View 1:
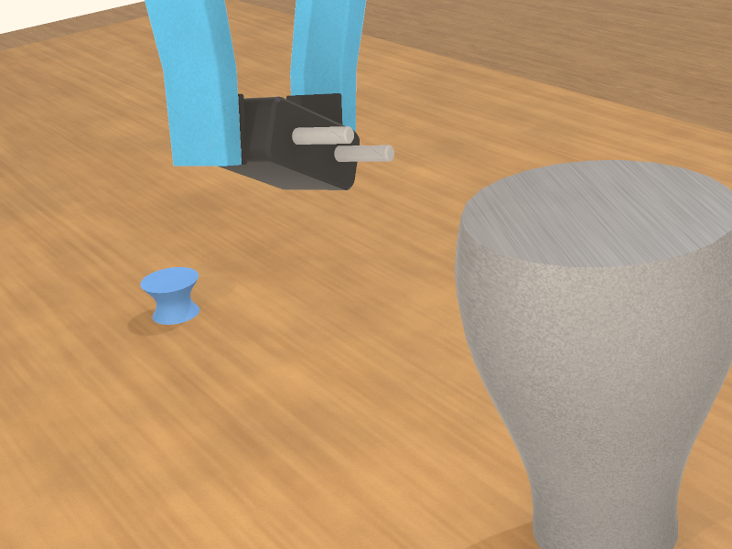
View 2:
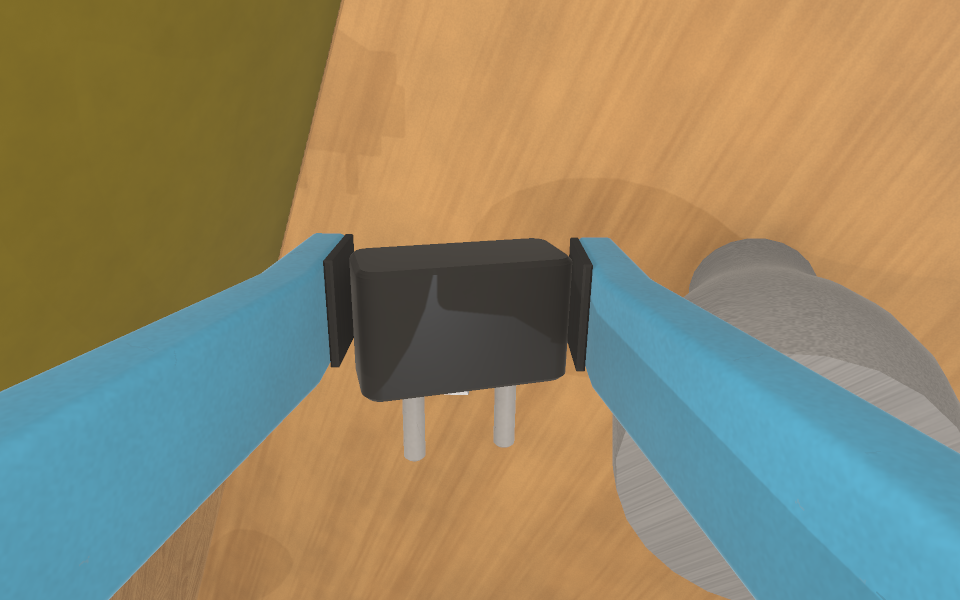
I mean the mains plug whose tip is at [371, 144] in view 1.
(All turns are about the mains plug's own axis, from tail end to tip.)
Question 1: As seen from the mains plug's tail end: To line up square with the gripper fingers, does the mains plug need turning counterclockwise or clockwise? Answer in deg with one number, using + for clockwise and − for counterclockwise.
17

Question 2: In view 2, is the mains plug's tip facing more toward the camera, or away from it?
away

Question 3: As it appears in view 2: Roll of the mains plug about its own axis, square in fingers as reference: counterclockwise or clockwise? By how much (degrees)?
17° counterclockwise

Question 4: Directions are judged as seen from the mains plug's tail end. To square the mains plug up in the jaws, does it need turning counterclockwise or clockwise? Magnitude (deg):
17° clockwise
